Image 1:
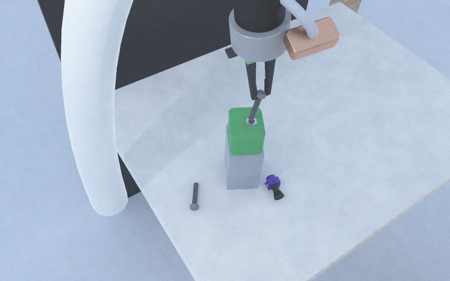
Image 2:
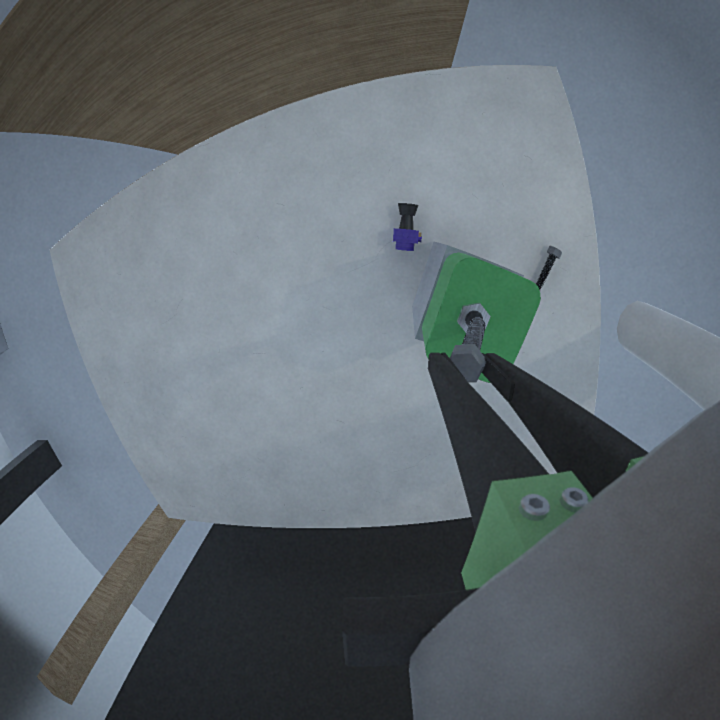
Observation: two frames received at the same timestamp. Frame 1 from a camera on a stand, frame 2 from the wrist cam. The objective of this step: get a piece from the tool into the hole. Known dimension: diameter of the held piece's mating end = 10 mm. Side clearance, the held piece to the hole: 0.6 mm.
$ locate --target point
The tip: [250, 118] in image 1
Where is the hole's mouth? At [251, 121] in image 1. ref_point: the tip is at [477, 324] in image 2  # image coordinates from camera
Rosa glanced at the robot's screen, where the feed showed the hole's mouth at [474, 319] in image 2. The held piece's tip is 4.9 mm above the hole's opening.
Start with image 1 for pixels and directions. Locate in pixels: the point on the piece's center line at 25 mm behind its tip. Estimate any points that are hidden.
[255, 107]

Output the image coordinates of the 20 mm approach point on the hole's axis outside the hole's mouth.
[252, 113]

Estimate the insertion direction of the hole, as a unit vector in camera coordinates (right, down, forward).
[-0.03, 0.62, 0.79]

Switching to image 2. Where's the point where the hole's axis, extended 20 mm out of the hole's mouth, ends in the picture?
[481, 328]

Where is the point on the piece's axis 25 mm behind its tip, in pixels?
[473, 340]

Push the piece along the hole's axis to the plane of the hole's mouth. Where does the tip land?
[476, 322]

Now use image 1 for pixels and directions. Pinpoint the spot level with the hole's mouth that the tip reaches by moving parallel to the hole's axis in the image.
[250, 120]

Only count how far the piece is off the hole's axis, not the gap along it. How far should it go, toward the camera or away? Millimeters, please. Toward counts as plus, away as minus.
+1.0 mm

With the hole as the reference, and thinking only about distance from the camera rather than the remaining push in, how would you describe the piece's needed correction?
Closer to the camera

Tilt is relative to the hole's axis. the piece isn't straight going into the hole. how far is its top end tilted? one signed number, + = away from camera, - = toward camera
+13°

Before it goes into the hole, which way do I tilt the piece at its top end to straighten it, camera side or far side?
Camera side

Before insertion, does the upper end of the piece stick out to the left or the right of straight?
right

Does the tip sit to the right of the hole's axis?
no
